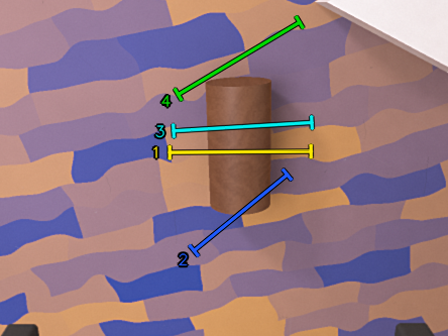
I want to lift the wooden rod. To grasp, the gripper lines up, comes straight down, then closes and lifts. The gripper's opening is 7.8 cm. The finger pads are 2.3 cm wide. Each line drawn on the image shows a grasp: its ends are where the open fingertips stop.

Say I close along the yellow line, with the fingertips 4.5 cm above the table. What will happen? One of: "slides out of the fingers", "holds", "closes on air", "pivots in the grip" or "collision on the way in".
closes on air
